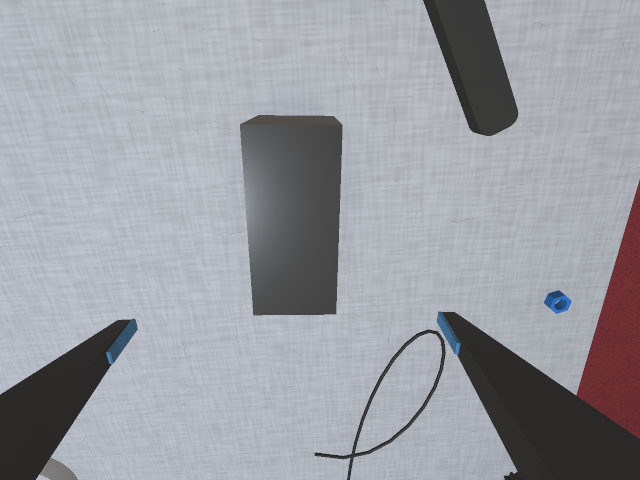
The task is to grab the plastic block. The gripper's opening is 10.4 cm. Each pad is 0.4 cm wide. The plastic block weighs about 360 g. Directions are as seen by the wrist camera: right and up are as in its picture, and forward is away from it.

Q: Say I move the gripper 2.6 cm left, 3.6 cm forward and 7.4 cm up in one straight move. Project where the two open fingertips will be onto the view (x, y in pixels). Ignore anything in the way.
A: (119, 137) and (353, 134)

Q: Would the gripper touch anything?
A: No
